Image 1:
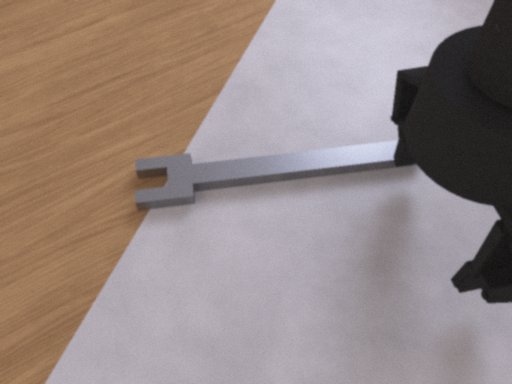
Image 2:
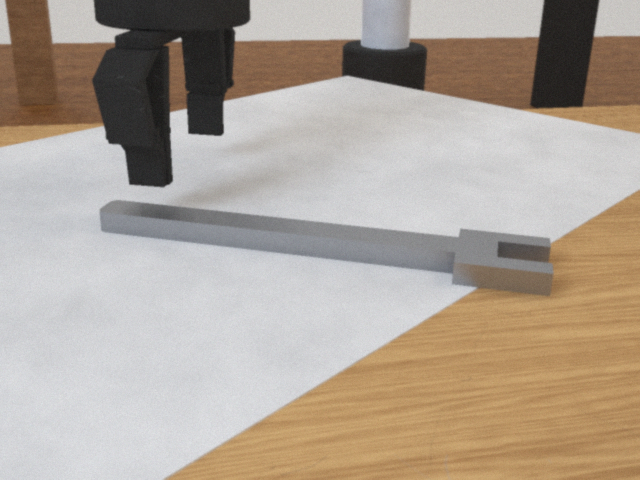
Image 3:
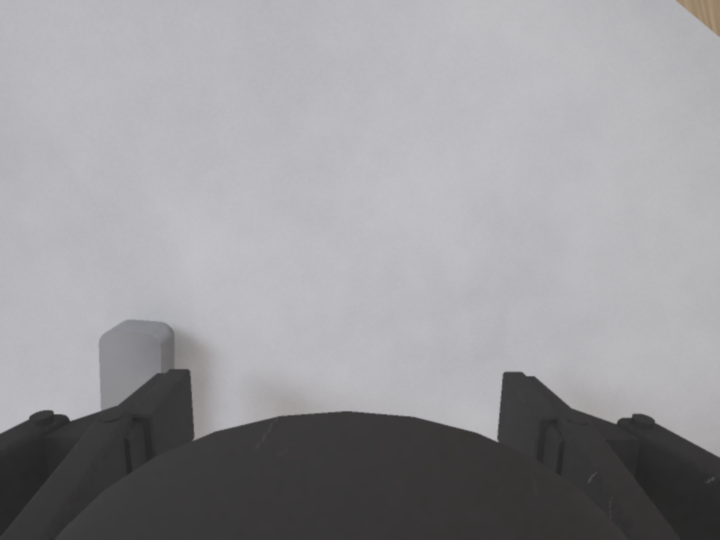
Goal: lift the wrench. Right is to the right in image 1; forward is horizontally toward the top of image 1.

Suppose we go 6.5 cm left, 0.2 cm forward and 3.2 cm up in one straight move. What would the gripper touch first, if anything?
Nothing
